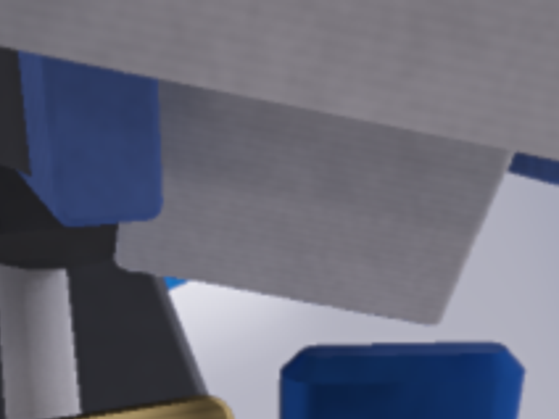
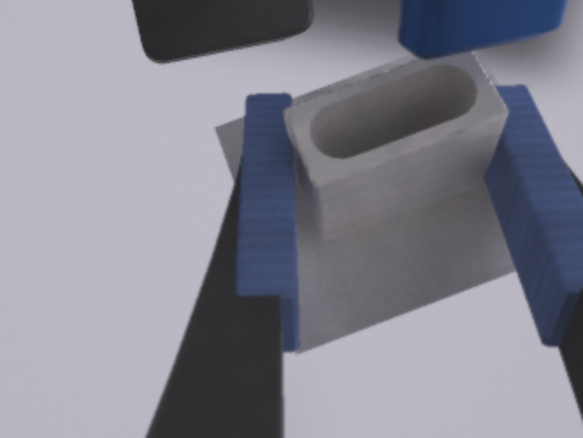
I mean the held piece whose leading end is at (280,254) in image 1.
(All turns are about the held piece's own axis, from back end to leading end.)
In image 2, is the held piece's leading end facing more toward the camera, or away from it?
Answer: toward
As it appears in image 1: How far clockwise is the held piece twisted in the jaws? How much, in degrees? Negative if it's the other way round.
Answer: 18
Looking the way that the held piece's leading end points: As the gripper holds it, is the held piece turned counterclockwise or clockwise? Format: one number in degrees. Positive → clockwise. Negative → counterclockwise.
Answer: 18
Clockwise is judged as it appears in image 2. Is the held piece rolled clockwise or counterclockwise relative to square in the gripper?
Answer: counterclockwise
